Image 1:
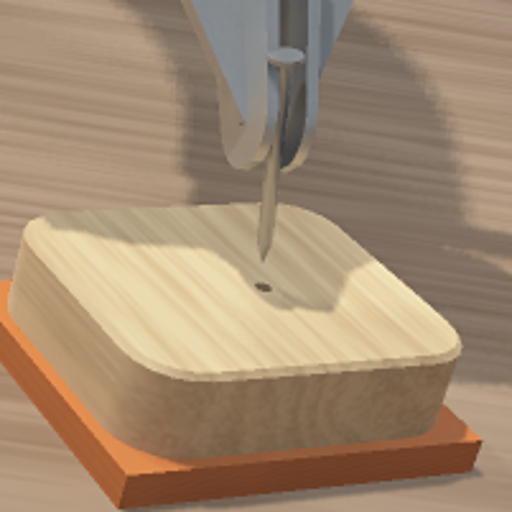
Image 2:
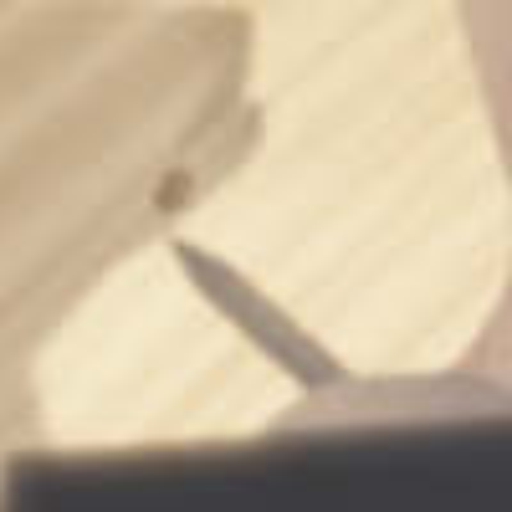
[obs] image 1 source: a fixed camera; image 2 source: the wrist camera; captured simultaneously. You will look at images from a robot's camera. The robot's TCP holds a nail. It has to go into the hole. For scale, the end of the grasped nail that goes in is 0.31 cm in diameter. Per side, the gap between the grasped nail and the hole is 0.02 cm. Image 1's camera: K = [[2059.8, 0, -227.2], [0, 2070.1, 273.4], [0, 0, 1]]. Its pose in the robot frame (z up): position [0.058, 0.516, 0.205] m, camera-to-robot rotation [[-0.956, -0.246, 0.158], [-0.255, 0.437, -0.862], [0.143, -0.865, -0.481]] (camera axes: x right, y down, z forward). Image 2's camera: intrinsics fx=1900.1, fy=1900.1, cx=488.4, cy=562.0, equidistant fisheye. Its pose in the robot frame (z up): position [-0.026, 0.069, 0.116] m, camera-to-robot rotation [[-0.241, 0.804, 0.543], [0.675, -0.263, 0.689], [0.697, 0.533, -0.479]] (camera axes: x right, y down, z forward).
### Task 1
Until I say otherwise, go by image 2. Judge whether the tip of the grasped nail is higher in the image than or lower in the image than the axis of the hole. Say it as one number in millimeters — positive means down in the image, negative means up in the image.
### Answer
2.9

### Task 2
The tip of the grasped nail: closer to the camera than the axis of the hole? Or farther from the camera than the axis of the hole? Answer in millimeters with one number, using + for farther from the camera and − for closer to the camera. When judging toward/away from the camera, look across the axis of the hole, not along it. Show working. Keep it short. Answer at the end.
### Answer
Image 2: tip at x=168, y=237, hole at x=174, y=190
Image 1: tip at x=262, y=261, hole at x=263, y=287
Let g be the gap along the axis, d the offset away from image 2's camera, and s the offset downward in image 2
s ≈ 2.9 mm
In image 2 it looks 1.5 mm out along the axis: 0.73 g + 0.68 d - 0.01 s = 1.5
In image 1 it looks 4.7 mm out along the axis: 0.9 g - 0.38 d + 0.22 s = 4.7
Solving: g = 3.8 mm, d = -1.8 mm
Answer: -1.8

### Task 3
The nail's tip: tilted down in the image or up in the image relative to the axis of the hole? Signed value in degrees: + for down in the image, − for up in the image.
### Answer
-5

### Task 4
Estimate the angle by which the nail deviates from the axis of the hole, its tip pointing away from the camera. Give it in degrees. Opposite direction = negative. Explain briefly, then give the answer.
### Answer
Tip at x=168, y=237
10 mm back along its center line: x=263, y=322
If it were straight, that would be at x=261, y=304
The difference has a component of 13.6 px farther from the camera
At about 9.57 px/mm, that's 13.6 / 9.57 = 1.4 mm
Its rear end leans asin(1.4 / 10) = 8° that way, so its tip points closer to the camera
Answer: -8
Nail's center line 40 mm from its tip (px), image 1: x=283, y=71
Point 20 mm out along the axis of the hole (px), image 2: x=363, y=322
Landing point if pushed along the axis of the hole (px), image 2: x=136, y=214
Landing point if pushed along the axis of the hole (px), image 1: x=257, y=278

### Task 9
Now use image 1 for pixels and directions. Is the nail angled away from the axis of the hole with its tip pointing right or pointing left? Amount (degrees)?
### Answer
Right, 9 degrees

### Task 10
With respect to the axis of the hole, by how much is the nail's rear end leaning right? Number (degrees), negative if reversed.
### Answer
-9

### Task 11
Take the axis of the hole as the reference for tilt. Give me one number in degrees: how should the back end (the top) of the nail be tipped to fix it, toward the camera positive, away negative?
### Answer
-5°

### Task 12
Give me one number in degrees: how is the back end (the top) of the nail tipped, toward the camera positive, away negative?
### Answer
+5°
